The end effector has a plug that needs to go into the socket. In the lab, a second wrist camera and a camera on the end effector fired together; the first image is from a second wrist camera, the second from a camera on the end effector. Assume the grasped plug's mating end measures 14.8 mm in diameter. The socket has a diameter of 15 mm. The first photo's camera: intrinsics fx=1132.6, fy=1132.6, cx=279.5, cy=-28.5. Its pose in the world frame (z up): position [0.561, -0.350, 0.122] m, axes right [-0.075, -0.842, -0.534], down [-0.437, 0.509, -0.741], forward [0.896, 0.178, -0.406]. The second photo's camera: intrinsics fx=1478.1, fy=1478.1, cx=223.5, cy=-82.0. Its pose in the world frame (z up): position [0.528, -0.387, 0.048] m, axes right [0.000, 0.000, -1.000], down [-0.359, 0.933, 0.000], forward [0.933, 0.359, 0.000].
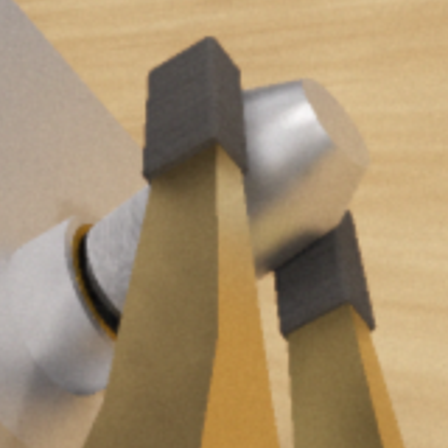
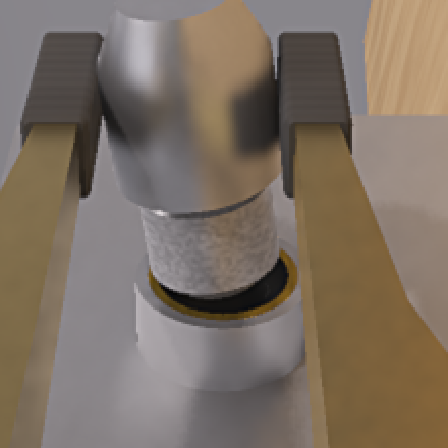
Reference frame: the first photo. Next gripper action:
Tilt the plug's back end 6.3° down in the image and 4.2° farther from the camera, pivoting on its tip. Shift the plug 0.9 mm farther from the camera. Then push it straight in.
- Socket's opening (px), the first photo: (114, 287)
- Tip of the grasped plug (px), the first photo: (116, 284)
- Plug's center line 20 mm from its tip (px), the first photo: (240, 192)
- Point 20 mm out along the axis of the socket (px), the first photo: (251, 210)
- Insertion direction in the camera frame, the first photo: [-0.84, 0.51, 0.18]
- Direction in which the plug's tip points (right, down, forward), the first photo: [-0.76, 0.60, 0.23]
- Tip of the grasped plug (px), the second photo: (217, 271)
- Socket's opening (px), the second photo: (223, 274)
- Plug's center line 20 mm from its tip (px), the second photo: (193, 116)
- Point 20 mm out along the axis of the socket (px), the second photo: (223, 119)
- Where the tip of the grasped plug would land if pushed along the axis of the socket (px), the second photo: (217, 277)
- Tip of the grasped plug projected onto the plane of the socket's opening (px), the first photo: (111, 287)
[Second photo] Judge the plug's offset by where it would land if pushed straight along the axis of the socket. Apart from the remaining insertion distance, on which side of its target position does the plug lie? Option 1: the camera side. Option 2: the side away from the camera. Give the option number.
1
